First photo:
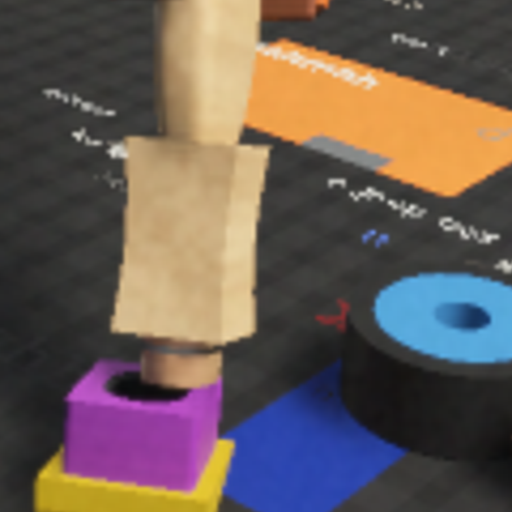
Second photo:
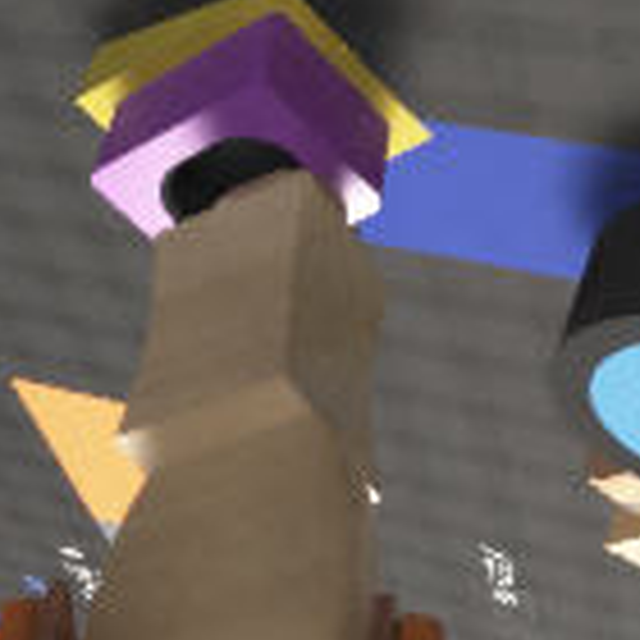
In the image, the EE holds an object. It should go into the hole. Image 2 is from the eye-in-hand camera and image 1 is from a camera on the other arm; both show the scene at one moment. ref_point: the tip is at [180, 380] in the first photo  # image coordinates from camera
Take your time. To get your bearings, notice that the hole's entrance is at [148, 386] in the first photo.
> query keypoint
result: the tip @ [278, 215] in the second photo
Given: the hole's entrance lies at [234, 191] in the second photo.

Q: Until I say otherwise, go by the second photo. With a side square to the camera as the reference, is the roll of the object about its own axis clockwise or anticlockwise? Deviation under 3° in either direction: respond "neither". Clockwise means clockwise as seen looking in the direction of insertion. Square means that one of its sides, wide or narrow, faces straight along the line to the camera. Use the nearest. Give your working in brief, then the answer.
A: Across its tip, its midline runs from [220, 239] to [338, 191]
Square to the camera, that would run from [210, 207] to [346, 223]
So it's rolled about 36° anticlockwise
Answer: Anticlockwise
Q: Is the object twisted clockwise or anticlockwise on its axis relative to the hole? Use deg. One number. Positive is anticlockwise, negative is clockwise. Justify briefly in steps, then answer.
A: Across its tip, its midline runs from [220, 239] to [338, 191]
Matched to the hole, that would run from [227, 246] to [331, 183]
So it's rolled about 9° clockwise
Answer: -9
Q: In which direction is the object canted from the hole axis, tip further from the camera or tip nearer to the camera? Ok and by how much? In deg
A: Further, 6°
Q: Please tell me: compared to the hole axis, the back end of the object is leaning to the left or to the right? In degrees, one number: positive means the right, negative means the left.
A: 3
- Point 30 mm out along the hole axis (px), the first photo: [165, 182]
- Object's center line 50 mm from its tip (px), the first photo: [208, 32]
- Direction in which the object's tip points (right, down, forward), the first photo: [-0.08, 0.99, 0.15]
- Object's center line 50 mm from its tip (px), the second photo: [230, 612]
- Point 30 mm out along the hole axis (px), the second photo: [178, 423]
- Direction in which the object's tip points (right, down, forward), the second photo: [0.08, -0.63, 0.77]
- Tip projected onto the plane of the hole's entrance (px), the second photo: [280, 208]
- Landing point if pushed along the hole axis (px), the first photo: [179, 386]
